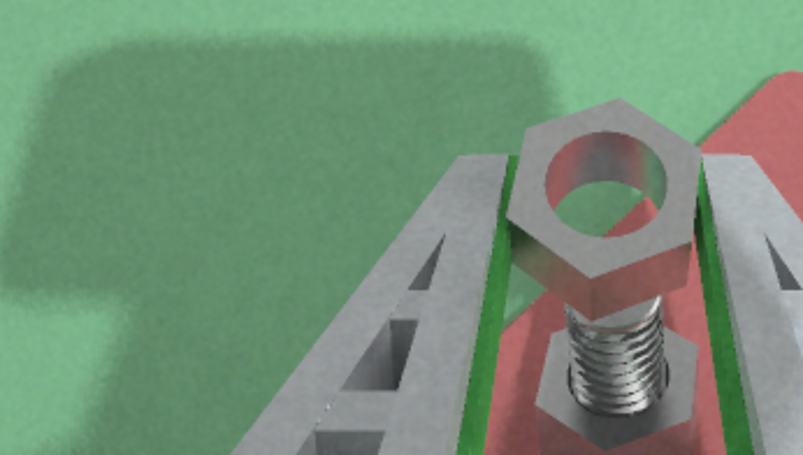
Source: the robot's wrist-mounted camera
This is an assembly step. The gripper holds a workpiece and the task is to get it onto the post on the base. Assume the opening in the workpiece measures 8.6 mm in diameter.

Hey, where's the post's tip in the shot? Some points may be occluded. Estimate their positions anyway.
(612, 291)
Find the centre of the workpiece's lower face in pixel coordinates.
(606, 231)
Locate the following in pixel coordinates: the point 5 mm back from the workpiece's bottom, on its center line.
(606, 196)
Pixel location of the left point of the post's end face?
(564, 294)
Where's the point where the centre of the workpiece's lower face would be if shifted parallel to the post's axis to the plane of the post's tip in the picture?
(611, 304)
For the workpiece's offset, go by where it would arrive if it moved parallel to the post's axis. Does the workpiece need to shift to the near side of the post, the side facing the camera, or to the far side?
far
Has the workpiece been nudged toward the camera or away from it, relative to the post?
Toward it
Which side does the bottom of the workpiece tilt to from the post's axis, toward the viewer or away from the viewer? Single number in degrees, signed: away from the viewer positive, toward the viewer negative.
16
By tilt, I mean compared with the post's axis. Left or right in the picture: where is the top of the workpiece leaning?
Right
